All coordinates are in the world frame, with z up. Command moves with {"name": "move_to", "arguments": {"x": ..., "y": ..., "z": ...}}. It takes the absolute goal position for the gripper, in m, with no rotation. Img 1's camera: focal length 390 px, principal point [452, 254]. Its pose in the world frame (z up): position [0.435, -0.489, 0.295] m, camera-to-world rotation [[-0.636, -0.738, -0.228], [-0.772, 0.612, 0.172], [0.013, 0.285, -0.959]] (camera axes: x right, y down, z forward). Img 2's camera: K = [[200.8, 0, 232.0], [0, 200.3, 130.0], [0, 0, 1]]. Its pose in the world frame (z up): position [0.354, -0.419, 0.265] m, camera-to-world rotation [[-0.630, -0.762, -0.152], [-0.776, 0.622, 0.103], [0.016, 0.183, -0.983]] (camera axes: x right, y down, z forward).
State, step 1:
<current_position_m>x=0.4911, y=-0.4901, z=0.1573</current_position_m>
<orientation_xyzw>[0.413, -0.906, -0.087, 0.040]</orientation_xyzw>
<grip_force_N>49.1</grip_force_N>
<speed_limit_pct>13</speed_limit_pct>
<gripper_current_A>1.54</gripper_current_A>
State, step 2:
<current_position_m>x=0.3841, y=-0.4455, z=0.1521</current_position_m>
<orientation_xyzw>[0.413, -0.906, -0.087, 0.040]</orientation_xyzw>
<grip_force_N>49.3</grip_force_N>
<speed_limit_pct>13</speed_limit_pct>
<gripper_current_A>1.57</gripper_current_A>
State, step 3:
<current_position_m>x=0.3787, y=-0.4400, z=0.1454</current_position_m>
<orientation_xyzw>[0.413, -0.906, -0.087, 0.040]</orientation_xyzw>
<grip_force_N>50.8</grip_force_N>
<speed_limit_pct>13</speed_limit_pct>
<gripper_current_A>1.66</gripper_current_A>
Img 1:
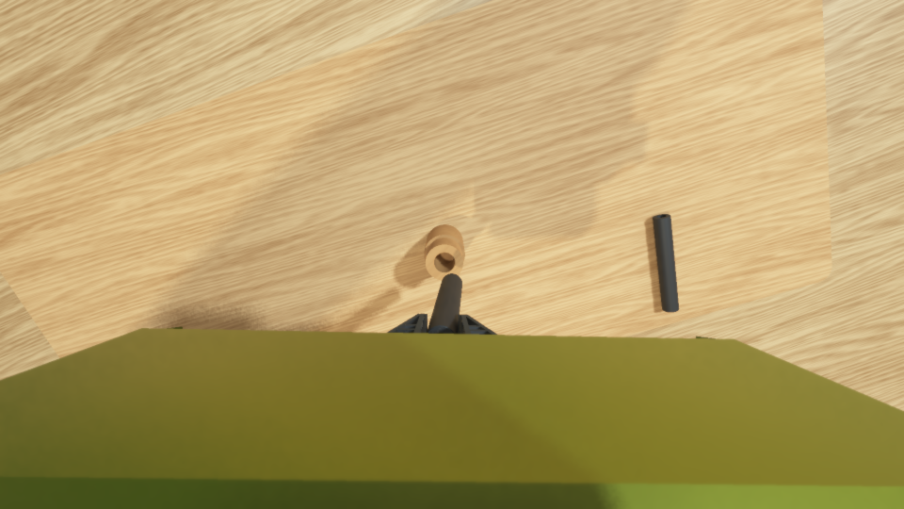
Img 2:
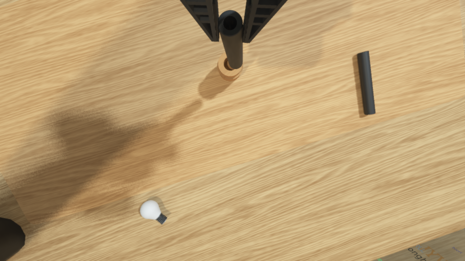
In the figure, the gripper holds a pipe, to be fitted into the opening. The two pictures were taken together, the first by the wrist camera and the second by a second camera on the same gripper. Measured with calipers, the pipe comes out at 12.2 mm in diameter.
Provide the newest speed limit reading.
13%
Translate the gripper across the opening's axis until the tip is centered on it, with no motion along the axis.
{"name": "move_to", "arguments": {"x": 0.3837, "y": -0.4383, "z": 0.1454}}
